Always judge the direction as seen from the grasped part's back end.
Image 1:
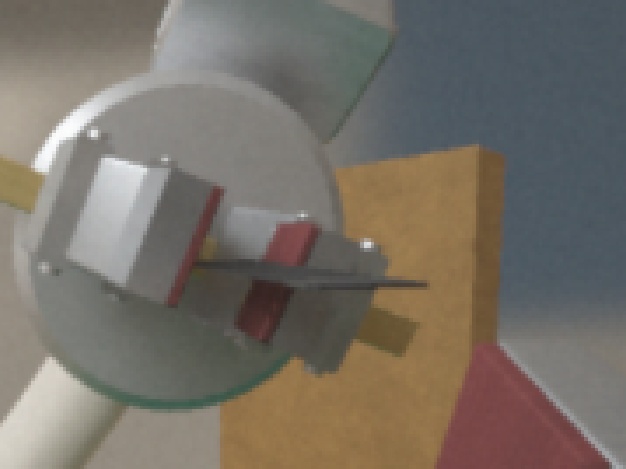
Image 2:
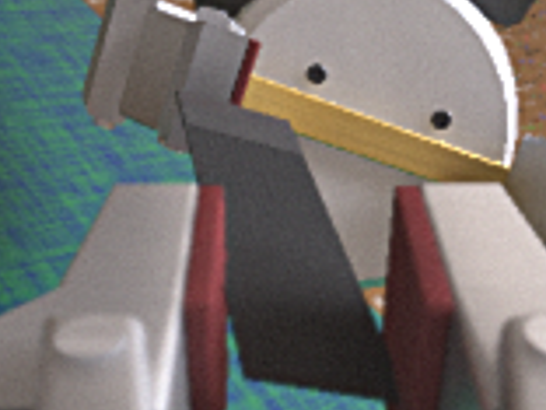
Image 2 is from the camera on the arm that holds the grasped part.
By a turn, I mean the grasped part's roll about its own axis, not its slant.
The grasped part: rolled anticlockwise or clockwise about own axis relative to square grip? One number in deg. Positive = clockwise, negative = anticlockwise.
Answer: +21.4

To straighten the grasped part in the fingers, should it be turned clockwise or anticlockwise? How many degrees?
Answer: 21.4° anticlockwise
